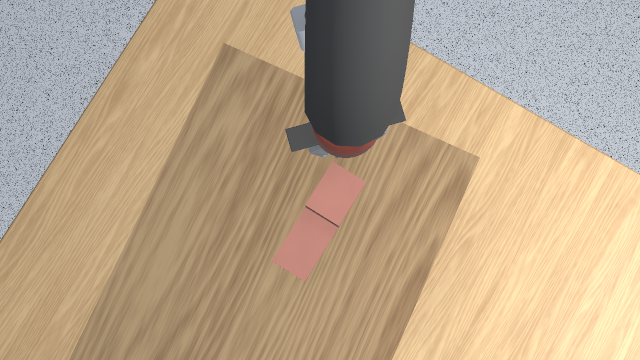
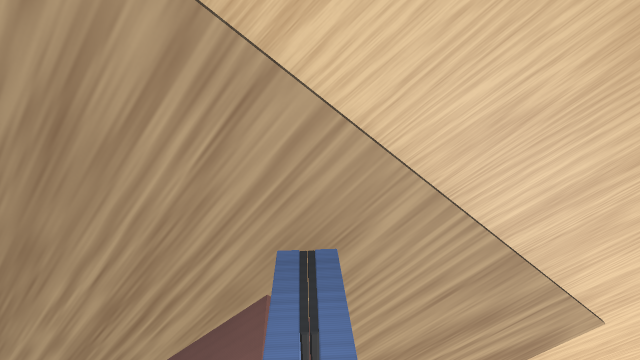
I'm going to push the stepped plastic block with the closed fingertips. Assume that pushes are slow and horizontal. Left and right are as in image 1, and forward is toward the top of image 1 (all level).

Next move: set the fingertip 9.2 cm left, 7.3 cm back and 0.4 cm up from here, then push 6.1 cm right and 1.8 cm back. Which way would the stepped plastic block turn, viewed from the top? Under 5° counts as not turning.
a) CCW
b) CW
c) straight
a
